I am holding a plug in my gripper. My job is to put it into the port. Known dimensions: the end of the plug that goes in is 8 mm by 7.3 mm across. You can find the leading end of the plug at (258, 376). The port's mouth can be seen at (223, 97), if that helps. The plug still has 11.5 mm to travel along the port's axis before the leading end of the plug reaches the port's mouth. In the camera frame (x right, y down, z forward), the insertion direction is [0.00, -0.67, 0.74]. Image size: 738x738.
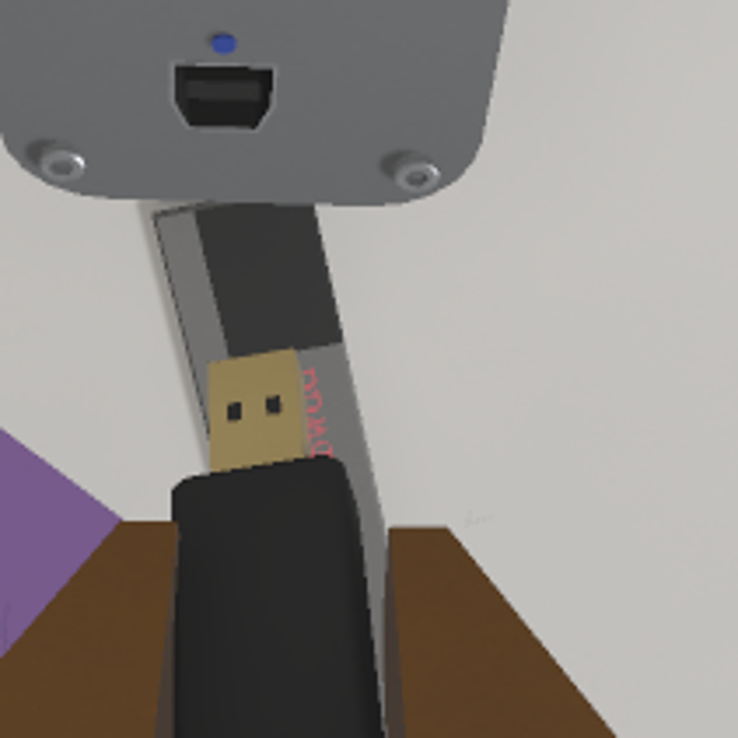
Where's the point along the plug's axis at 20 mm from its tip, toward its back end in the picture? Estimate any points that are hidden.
(271, 585)
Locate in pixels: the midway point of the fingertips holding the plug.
(282, 573)
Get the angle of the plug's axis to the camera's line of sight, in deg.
56
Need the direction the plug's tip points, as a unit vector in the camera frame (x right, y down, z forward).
[-0.07, -0.66, 0.74]
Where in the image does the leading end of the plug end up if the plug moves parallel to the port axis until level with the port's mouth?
(261, 274)
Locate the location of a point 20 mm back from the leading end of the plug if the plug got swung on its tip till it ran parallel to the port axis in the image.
(253, 587)
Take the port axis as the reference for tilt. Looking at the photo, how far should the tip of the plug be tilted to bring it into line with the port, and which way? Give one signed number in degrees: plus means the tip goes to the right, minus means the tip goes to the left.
4°
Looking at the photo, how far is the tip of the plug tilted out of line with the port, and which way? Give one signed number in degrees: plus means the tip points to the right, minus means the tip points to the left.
-4°
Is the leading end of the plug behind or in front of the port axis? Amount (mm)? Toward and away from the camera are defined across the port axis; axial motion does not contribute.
24.7 mm behind
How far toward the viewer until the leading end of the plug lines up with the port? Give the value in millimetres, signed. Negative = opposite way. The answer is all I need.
24.7
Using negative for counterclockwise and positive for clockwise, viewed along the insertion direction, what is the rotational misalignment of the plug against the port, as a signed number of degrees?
-13°
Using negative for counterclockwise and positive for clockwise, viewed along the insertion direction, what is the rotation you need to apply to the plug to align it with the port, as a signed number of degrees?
+13°
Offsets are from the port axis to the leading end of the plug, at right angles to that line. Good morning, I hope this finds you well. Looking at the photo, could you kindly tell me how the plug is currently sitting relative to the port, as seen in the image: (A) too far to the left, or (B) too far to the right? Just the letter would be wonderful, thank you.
B
